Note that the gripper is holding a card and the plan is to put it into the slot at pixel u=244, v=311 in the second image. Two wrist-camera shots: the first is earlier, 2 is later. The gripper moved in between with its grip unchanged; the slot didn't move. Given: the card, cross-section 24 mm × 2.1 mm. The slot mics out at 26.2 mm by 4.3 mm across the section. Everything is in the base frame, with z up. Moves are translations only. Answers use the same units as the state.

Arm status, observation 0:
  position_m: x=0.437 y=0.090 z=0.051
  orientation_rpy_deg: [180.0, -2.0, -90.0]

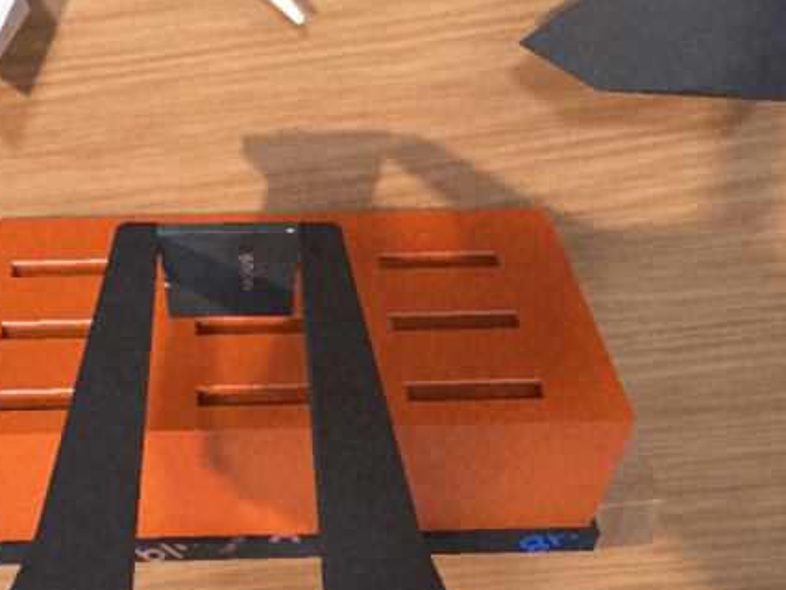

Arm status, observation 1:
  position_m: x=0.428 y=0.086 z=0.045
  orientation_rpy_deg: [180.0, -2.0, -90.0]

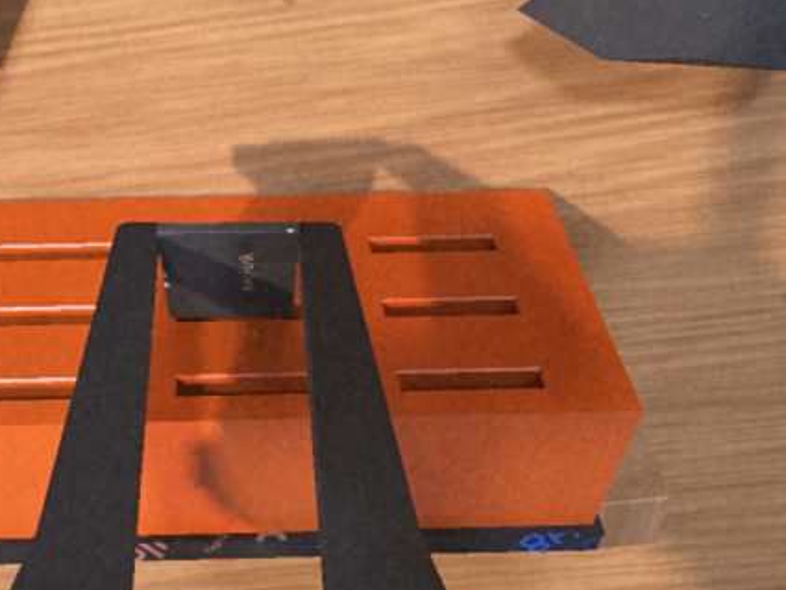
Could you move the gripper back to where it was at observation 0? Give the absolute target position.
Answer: x=0.437 y=0.090 z=0.051
